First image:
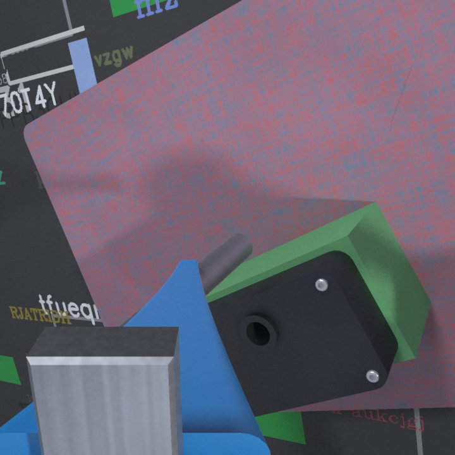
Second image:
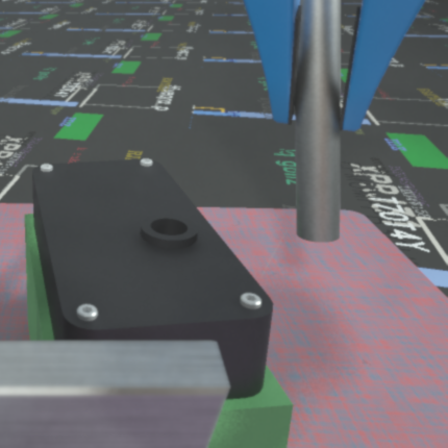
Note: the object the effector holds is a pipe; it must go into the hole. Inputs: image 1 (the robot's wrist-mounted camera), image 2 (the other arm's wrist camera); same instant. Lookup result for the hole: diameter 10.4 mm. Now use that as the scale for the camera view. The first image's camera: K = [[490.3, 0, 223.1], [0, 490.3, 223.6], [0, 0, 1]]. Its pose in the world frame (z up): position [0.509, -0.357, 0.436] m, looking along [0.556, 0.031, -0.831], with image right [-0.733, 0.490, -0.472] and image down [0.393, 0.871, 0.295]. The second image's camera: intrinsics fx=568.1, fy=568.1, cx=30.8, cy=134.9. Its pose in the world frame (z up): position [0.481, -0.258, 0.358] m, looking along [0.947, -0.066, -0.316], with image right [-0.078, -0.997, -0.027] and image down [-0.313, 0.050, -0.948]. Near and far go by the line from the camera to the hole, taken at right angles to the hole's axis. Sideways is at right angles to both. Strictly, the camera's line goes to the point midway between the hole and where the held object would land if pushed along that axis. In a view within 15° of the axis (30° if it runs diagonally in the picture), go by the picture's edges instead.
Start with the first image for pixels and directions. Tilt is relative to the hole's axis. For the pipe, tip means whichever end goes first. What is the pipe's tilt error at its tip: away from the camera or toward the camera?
The tip is off by 8° toward the camera.

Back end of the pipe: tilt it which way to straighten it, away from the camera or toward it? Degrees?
Toward the camera, 8°
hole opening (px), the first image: (257, 333)
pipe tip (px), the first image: (240, 245)
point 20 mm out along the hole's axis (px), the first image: (234, 360)
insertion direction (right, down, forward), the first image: [0.47, -0.30, 0.83]
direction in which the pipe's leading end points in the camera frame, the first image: [0.53, -0.40, 0.75]
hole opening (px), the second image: (169, 226)
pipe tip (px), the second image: (317, 234)
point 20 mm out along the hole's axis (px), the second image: (172, 161)
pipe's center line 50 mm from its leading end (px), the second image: (317, 43)
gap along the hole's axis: 3 mm
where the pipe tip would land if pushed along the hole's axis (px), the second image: (316, 246)
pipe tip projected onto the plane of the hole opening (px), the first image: (244, 242)
